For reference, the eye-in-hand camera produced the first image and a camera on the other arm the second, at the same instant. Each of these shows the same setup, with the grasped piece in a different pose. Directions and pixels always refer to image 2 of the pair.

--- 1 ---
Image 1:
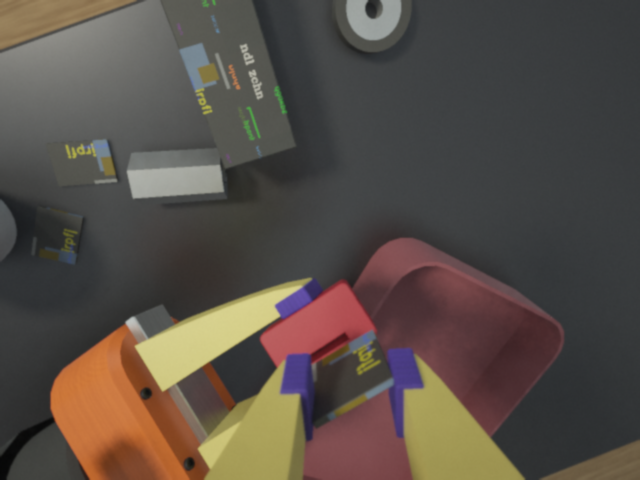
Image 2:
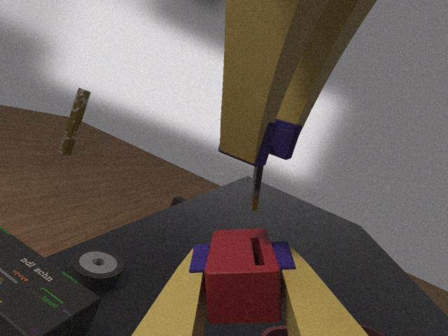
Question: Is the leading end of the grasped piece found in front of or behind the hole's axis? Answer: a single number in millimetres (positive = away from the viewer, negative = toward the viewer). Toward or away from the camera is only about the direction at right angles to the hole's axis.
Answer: +10.7
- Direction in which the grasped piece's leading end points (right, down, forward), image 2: [-0.12, 0.98, 0.12]
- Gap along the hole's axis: 15.1 mm

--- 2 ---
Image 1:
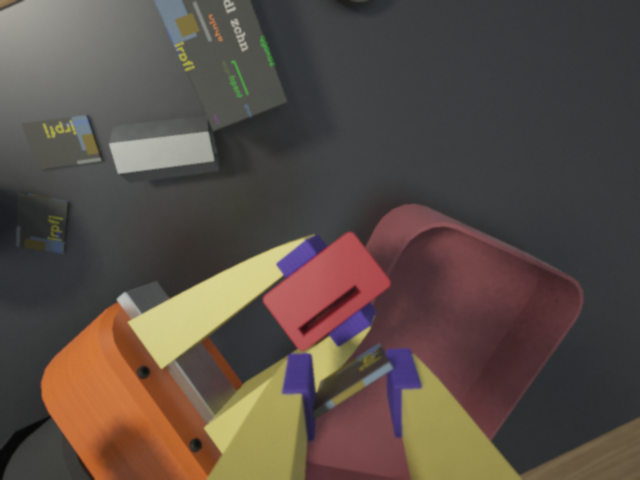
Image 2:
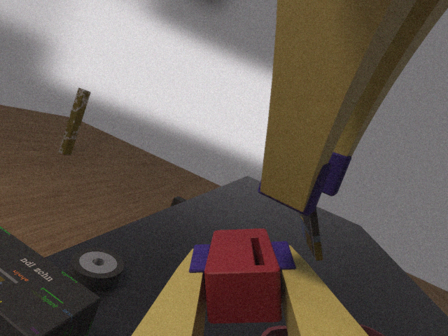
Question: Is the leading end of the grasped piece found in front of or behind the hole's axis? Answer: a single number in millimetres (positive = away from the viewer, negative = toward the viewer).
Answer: -1.6
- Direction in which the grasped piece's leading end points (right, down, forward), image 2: [0.14, 0.99, 0.05]
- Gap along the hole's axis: 2.2 mm

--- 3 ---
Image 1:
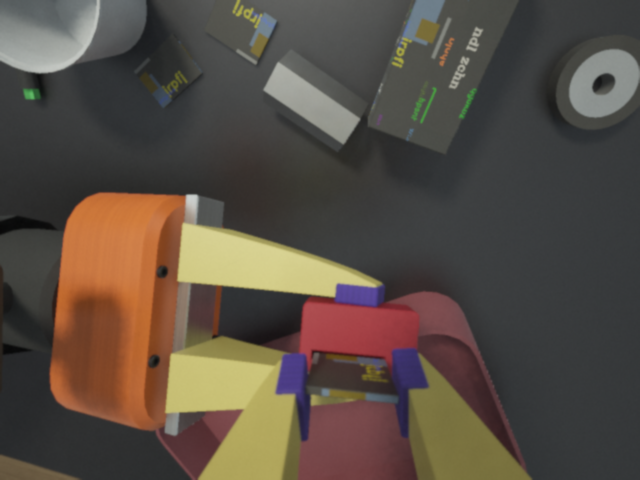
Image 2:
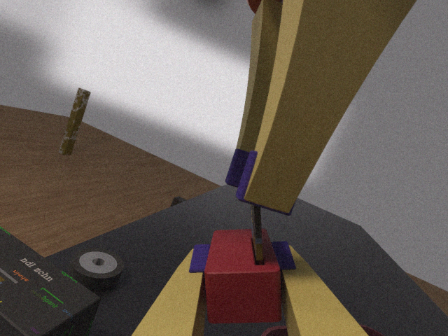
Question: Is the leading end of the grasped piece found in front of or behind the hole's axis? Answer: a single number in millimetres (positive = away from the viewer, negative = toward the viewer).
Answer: +0.4
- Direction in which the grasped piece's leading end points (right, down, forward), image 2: [0.06, 0.99, 0.10]
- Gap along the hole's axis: 0.9 mm
